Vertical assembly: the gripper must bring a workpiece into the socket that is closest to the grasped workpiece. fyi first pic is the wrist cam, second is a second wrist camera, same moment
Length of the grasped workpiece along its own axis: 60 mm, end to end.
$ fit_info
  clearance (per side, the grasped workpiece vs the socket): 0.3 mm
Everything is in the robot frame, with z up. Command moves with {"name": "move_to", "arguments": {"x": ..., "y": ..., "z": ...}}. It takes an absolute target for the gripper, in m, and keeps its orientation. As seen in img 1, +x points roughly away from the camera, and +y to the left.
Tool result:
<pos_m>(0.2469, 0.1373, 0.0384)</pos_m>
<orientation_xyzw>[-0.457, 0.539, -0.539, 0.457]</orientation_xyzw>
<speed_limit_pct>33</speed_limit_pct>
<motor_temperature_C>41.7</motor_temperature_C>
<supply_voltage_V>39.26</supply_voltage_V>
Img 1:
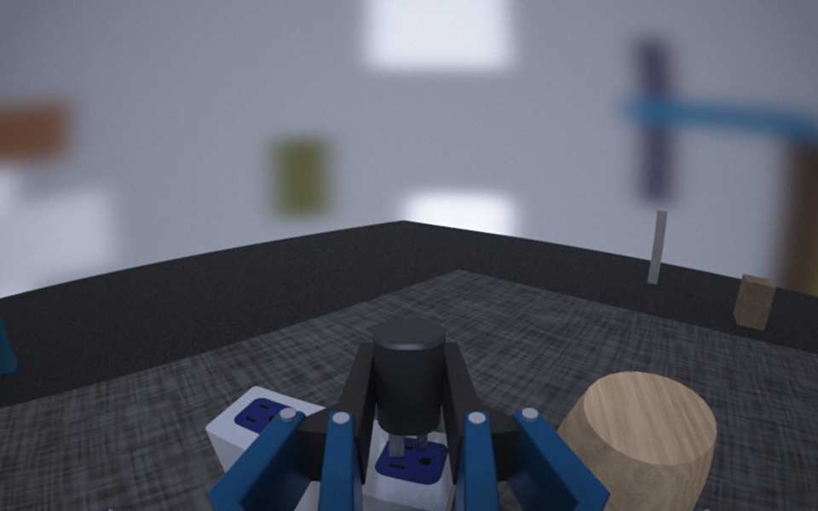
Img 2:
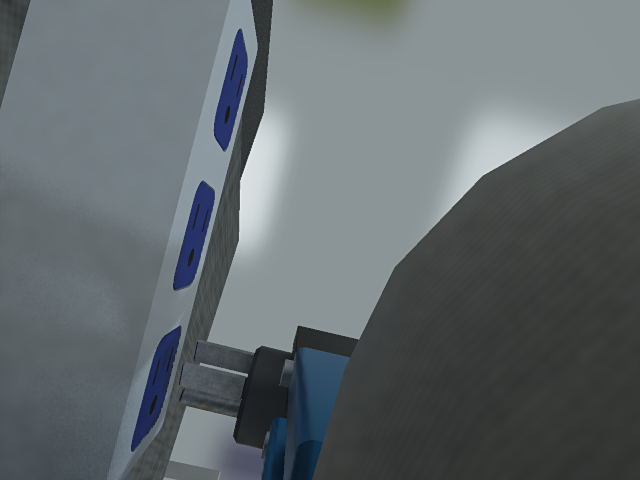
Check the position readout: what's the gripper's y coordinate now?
0.1373 m
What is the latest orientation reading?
[-0.457, 0.539, -0.539, 0.457]
